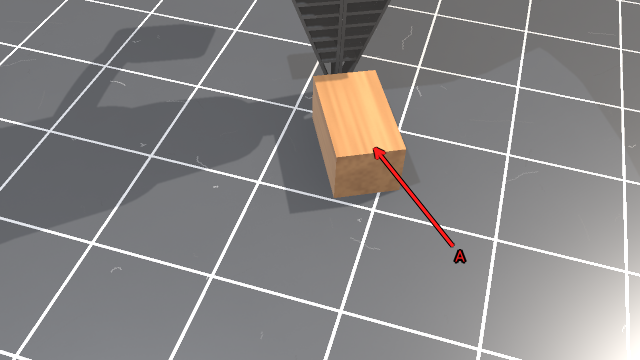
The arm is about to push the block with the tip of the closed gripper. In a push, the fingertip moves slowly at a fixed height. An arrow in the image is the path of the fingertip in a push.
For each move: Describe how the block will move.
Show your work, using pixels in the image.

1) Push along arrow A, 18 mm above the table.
Center of mass: (355, 131)
Path: (452, 245) to (375, 149)
The line of the push goes through the center of mass.
That leaves almost no lever to turn it.
Answer: It slides along with almost no turn.
